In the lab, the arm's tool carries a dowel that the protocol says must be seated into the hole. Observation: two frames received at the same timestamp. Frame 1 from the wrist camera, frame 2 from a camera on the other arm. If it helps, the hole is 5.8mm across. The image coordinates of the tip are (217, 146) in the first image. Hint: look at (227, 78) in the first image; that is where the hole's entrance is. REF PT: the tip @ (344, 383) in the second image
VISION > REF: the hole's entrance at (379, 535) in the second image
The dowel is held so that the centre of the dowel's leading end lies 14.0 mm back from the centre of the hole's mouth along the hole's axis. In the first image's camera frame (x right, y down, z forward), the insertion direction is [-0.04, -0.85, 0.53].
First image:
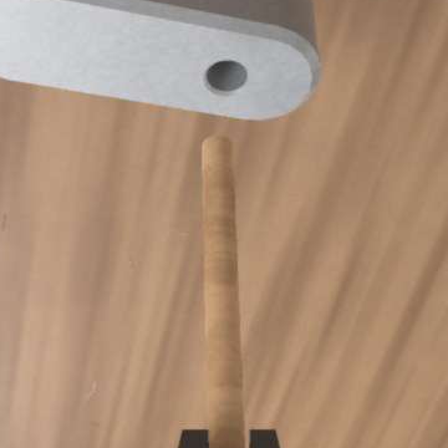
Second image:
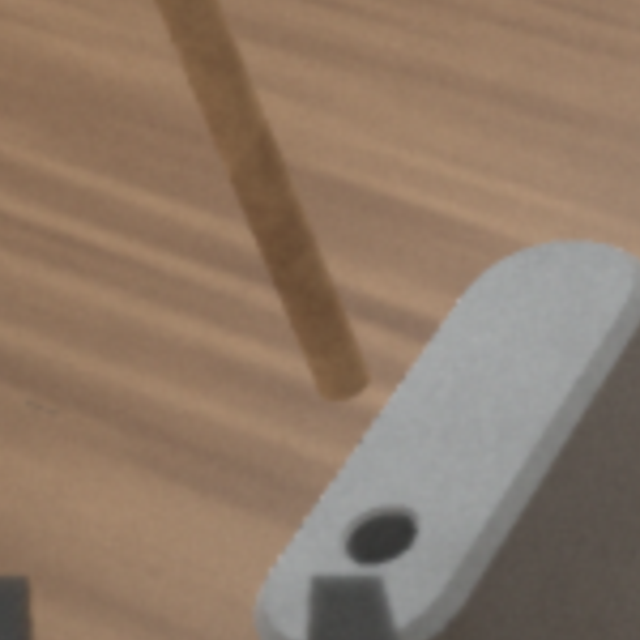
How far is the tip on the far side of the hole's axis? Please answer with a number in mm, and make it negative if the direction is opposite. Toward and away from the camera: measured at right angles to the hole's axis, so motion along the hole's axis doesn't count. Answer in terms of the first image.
-1
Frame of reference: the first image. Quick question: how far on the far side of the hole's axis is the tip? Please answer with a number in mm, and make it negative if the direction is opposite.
-1
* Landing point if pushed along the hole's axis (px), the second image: (400, 519)
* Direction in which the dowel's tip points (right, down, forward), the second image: [0.34, 0.76, 0.55]
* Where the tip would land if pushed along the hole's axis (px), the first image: (215, 71)
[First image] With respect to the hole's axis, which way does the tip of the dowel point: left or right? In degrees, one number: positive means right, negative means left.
0
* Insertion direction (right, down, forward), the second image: [0.34, 0.76, 0.55]
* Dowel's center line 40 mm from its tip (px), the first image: (225, 418)
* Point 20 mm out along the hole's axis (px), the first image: (231, 188)
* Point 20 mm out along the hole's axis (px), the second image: (296, 338)
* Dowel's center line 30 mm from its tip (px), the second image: (208, 52)
